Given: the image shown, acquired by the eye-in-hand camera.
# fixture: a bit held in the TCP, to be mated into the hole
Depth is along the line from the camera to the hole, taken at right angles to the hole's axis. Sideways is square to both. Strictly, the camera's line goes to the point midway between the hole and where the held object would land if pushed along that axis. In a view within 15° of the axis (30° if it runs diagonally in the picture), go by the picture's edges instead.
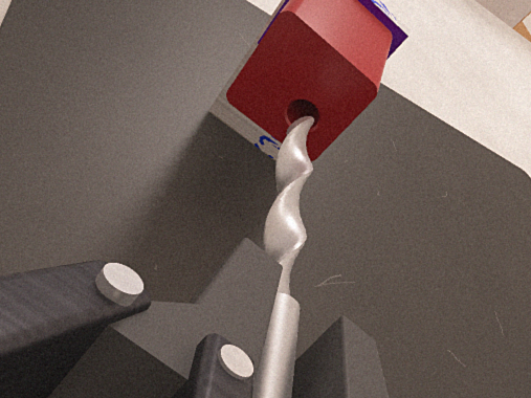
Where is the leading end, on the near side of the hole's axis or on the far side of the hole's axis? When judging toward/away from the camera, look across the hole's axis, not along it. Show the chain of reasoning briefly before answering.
Leading end at [300, 126], hole at [302, 116]
Gap along the axis ≈ 10.2 mm
Pushed straight in, it lands at [308, 109]
Its miss has a component of 8.3 px to the near side
Scale that way ≈ 2.88 px/mm
Offset = 8.3 / 2.88 = 2.9 mm
Answer: near side

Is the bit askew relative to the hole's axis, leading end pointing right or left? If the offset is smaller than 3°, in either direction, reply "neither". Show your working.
Leading end at [300, 126]
50 mm back along its center line: [282, 257]
If it were straight, that would be at [245, 243]
The difference has a component of 39.0 px right
At about 4.64 px/mm, that's 39.0 / 4.64 = 8.4 mm
Its tail end leans asin(8.4 / 50) = 10° that way, so its leading end points left
Answer: left

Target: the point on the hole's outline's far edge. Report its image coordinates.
[296, 128]

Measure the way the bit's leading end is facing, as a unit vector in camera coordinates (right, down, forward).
[0.04, -0.74, 0.67]
